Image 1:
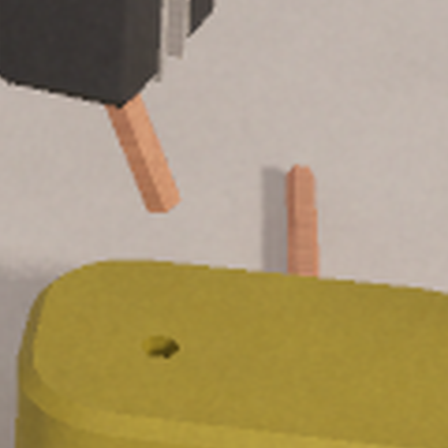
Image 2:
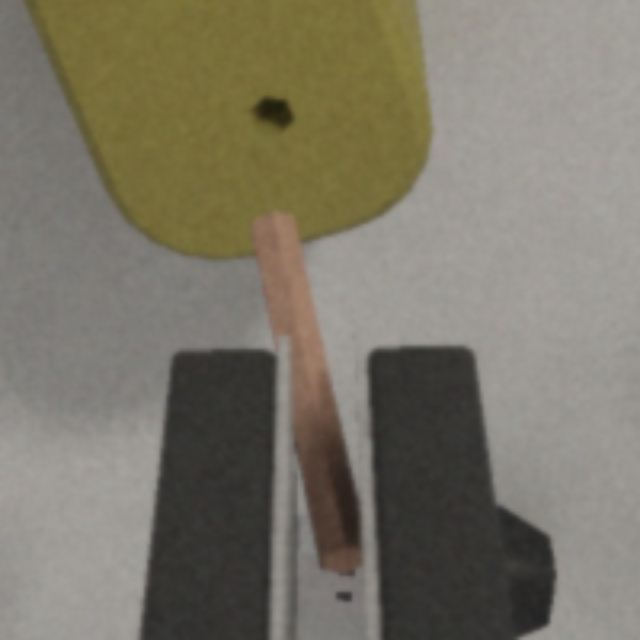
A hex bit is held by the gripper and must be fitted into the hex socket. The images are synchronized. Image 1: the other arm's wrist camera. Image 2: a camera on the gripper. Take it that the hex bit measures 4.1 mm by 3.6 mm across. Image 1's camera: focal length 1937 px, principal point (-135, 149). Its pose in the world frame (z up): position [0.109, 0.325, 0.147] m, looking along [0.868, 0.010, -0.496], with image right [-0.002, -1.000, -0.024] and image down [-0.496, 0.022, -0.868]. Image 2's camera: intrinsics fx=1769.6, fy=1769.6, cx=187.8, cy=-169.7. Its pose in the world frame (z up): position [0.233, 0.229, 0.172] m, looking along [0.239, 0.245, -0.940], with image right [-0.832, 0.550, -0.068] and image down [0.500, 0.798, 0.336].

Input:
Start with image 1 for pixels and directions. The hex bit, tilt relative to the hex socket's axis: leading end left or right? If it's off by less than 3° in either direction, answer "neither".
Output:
right
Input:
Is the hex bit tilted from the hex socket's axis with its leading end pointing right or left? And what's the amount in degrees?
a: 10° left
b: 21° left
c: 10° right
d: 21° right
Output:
d
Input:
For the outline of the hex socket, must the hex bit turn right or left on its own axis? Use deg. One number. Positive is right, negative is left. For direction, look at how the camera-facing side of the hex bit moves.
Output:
16
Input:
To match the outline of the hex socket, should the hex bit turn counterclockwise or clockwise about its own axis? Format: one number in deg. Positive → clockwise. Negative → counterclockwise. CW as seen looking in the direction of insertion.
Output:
-16
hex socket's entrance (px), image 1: (159, 346)
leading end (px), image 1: (163, 203)
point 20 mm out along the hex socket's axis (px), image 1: (170, 187)
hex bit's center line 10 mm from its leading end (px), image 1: (132, 124)
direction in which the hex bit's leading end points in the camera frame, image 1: [0.39, 0.80, 0.45]
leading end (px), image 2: (272, 224)
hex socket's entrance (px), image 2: (272, 115)
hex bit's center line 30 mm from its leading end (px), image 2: (343, 552)
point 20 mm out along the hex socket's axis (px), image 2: (266, 232)
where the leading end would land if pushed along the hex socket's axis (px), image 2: (277, 119)
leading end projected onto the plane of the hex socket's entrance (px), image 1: (154, 347)
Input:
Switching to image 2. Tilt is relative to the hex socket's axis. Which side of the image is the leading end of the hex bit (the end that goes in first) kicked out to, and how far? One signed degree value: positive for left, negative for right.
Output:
12°
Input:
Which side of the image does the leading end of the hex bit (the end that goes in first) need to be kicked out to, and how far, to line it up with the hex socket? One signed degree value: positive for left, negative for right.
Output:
-12°
